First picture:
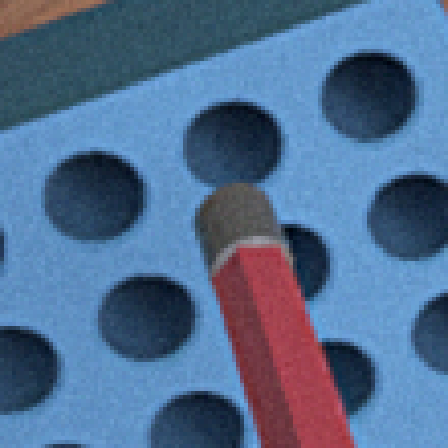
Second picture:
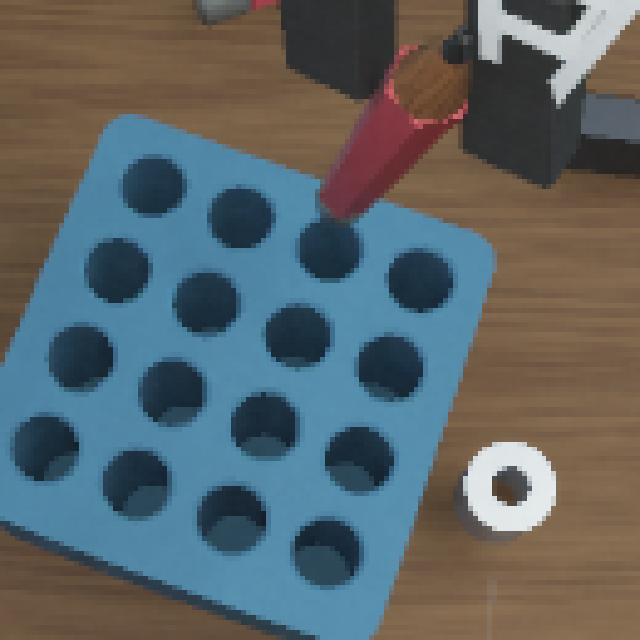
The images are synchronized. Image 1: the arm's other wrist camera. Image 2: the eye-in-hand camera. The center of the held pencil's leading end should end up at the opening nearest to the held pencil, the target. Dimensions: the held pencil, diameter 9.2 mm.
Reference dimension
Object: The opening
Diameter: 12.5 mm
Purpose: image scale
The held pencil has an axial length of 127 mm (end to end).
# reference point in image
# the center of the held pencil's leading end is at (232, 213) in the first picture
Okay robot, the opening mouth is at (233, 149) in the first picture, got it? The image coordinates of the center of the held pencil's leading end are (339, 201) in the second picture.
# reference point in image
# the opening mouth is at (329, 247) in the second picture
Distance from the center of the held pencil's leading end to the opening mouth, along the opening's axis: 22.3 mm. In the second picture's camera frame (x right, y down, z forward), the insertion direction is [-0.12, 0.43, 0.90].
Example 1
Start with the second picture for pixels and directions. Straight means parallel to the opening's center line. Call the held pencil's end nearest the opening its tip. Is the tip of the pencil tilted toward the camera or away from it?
away
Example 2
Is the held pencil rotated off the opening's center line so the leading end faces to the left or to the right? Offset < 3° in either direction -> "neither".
left
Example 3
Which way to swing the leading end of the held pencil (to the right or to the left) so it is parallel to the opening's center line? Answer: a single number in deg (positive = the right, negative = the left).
4
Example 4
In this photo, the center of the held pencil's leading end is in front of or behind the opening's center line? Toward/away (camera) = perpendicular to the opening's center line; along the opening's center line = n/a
behind
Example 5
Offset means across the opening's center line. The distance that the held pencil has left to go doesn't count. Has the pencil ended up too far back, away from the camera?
Yes
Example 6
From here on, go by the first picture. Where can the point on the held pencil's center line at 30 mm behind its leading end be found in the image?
(286, 378)
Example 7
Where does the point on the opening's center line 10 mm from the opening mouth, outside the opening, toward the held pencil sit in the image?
(232, 179)
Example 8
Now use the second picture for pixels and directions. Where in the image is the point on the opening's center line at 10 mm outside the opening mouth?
(332, 229)
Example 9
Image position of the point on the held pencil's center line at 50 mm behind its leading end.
(369, 162)
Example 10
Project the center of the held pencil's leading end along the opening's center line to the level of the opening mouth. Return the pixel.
(333, 243)
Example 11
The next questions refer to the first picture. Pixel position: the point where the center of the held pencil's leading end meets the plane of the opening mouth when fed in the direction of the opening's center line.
(233, 140)
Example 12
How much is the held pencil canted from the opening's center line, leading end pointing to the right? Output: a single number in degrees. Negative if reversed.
-11
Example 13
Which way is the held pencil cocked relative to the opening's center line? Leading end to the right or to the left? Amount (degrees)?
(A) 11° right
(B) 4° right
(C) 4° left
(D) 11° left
D
